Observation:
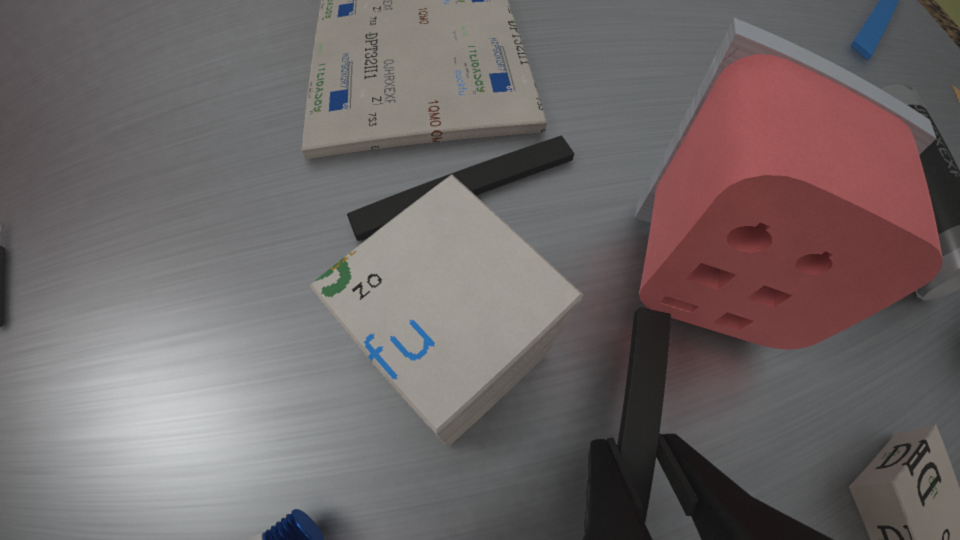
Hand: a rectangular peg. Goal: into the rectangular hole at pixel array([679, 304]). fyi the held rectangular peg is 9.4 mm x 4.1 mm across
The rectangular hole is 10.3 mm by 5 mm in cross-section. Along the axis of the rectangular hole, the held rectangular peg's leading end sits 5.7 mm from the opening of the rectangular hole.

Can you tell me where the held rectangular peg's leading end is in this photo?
[652, 312]

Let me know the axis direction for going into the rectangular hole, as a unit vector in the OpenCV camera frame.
[0.31, -0.87, 0.40]

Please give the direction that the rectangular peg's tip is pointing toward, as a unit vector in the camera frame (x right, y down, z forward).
[0.21, -0.89, 0.40]

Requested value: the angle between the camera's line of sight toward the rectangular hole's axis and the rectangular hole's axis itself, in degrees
65.0 degrees

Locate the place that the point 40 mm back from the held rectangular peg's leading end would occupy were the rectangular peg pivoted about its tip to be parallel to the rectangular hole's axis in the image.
[619, 462]

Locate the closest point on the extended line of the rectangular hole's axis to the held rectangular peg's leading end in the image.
[676, 323]

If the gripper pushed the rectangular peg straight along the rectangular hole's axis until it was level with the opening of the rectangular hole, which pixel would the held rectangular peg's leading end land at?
[655, 293]

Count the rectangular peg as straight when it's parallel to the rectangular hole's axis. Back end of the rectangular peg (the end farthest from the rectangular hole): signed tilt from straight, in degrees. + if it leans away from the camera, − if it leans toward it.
1.8°

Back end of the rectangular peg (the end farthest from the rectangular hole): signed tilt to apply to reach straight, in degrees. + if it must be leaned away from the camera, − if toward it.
-1.8°

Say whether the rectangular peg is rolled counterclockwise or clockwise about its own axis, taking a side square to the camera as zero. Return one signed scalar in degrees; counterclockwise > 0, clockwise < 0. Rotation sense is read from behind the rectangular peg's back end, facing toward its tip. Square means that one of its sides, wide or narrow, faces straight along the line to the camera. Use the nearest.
-19.0

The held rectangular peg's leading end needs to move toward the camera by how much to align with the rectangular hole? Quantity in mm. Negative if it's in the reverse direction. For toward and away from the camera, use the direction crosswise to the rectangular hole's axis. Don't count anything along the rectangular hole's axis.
-5.1

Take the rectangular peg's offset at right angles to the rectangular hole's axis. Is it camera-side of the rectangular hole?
Yes.

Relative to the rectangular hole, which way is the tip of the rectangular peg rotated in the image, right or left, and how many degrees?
Left, 5.2 degrees
